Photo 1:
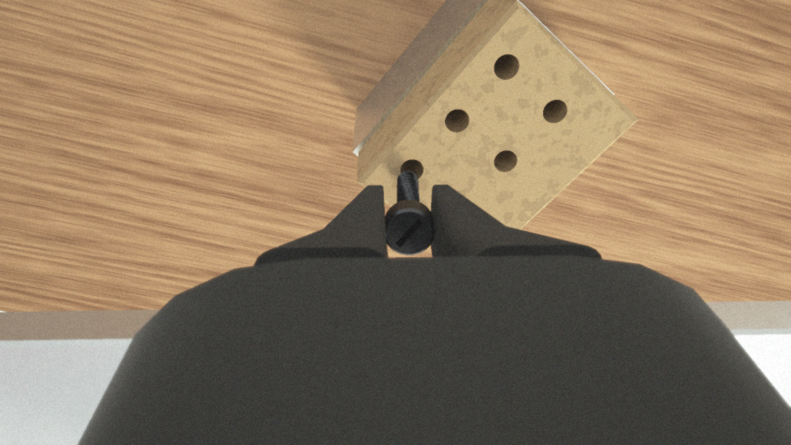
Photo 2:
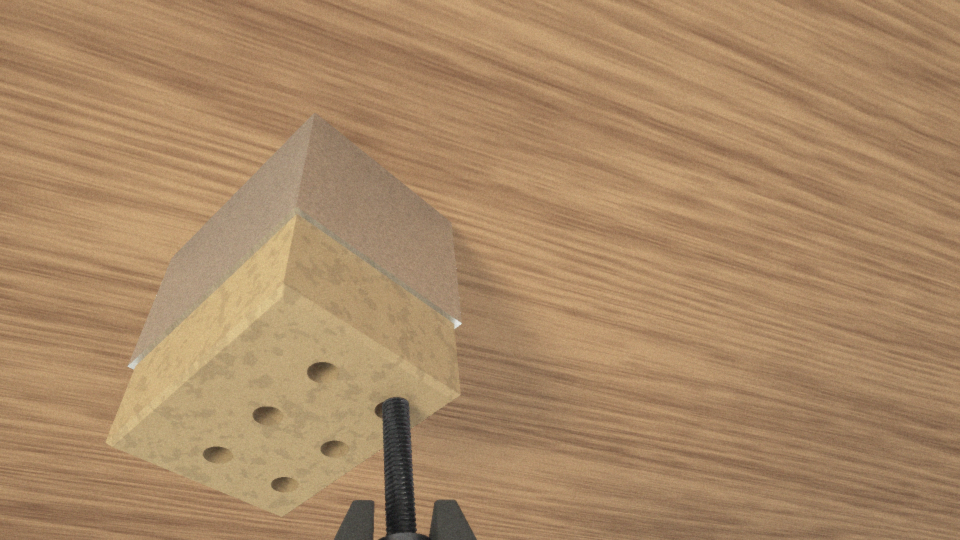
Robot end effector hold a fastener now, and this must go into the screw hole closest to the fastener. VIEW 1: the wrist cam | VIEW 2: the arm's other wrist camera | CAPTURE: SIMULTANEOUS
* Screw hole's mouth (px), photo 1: [411, 170]
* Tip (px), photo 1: [407, 180]
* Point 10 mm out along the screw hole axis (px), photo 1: [414, 189]
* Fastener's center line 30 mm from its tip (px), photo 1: [409, 231]
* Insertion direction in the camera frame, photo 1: [-0.03, -0.49, 0.87]
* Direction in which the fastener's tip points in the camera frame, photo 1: [0.01, -0.38, 0.92]
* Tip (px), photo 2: [395, 403]
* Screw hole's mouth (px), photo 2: [389, 410]
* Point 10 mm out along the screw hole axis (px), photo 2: [388, 456]
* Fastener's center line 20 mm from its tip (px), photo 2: [400, 510]
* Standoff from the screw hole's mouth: 0.4 mm
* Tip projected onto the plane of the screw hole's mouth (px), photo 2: [395, 401]
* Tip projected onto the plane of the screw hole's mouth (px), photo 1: [407, 179]
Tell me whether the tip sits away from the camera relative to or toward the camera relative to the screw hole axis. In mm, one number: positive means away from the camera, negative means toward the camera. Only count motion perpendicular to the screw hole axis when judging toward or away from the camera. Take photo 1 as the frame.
+2.3
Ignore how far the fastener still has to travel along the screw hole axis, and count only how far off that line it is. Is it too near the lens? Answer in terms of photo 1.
No
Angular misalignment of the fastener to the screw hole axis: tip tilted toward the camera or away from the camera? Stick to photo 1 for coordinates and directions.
Away
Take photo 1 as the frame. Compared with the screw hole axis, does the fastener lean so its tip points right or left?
Right
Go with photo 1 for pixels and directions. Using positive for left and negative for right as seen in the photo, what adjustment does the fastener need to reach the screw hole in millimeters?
-1.3 mm
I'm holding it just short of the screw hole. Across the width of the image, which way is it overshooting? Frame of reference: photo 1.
To the left.
